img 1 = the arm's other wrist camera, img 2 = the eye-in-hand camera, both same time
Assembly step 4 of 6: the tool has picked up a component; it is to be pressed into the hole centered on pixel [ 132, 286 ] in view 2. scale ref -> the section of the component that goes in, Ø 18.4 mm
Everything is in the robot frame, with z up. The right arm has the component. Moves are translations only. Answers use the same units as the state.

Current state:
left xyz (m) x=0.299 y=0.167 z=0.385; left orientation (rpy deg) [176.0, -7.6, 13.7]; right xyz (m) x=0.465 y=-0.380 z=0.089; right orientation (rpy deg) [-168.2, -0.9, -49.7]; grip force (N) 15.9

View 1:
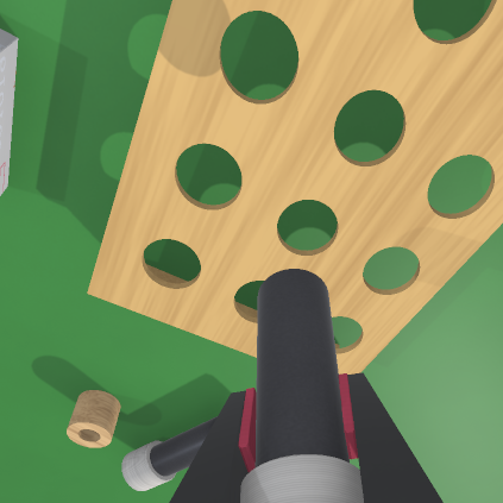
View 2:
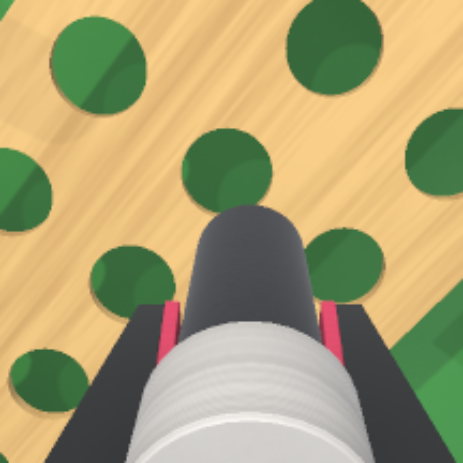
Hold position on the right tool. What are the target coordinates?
x=0.465 y=-0.380 z=0.089
